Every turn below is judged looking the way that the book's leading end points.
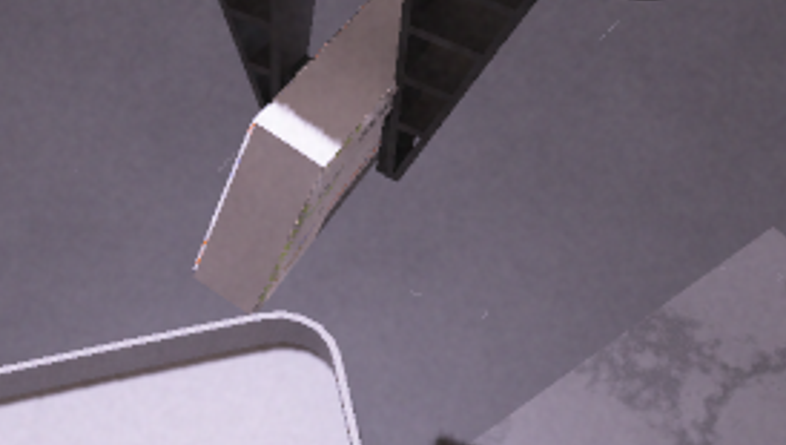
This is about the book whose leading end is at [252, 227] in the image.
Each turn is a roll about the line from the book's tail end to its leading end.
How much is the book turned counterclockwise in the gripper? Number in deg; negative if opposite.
15

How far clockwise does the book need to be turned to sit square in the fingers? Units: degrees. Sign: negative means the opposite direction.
15
